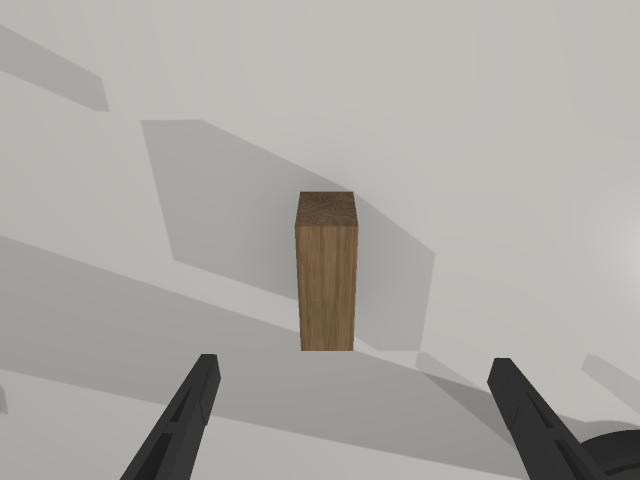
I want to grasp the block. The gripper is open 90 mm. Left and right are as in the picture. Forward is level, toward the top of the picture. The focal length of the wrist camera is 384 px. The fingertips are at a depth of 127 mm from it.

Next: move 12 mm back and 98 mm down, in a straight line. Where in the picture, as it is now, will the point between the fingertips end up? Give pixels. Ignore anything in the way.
[342, 248]

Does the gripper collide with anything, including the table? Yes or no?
Yes

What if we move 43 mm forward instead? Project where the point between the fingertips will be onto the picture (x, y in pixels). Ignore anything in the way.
[360, 257]

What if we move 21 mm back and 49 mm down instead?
[345, 318]
